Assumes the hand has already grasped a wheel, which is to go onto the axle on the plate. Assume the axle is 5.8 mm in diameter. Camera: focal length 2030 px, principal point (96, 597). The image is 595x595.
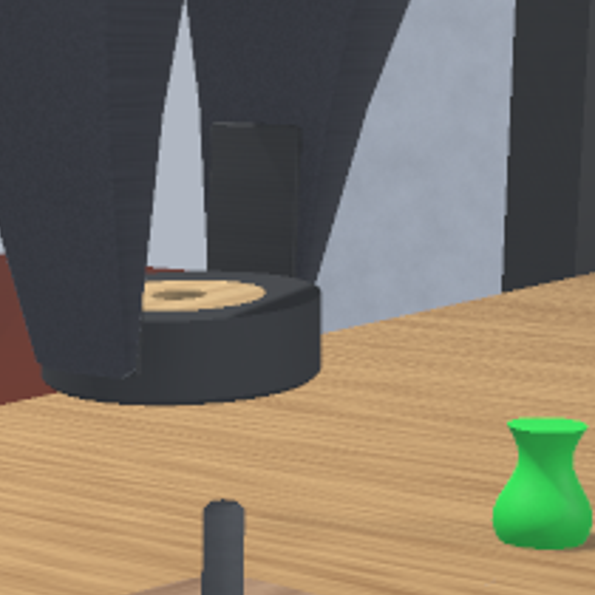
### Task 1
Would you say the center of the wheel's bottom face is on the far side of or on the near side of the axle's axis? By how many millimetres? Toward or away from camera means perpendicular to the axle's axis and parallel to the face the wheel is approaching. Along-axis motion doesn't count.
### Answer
2 mm to the near side

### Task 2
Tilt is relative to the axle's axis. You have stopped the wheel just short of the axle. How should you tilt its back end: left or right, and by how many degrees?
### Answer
Right, 1.8°

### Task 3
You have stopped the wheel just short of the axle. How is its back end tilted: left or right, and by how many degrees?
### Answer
Left, 1.8°

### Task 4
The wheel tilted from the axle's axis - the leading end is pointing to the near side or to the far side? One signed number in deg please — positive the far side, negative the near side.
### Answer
+2.4
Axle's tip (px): (223, 502)
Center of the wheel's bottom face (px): (181, 375)
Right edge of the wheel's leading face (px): (321, 371)
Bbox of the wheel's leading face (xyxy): [42, 347, 321, 407]
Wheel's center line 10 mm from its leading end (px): (179, 300)
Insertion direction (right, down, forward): [0.01, 0.96, 0.28]
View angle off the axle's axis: 76.6°
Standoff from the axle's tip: 18 mm
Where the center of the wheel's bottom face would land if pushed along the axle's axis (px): (180, 505)
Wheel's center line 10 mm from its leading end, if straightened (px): (181, 300)
